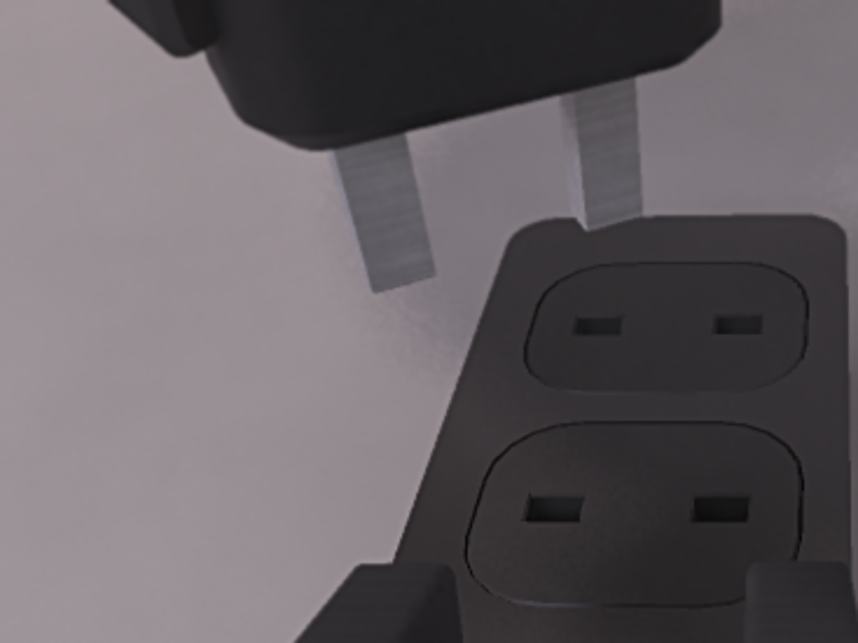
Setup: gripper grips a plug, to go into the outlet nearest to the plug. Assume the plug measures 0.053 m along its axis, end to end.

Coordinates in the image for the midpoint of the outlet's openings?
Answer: x=637, y=507
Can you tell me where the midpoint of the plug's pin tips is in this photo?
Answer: x=506, y=246
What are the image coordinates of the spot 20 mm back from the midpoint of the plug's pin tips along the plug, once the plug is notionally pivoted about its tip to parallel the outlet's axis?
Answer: x=461, y=43
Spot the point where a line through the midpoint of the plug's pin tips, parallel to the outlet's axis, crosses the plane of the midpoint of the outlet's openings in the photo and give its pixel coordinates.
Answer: x=574, y=549
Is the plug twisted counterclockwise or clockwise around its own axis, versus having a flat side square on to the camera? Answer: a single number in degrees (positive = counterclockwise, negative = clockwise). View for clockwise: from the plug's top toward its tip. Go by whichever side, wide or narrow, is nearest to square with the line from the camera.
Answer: 16
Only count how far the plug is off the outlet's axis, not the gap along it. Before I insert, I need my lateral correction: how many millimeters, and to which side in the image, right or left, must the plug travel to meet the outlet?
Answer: 9 mm, right
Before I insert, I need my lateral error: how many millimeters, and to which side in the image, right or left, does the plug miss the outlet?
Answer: 9 mm, left
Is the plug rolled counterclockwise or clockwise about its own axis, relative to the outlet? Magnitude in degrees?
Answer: counterclockwise, 32°
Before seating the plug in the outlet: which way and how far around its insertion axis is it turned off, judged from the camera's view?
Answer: counterclockwise 32°
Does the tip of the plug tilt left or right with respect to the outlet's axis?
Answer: left
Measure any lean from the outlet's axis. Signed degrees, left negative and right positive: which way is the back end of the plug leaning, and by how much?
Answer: +3°
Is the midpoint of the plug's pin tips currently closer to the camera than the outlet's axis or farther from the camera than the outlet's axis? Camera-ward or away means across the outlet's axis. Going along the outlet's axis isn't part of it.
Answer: closer
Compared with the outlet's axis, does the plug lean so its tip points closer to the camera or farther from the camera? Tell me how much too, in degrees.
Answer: farther, 3°
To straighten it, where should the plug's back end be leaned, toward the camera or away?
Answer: It should be leaned away from the camera.
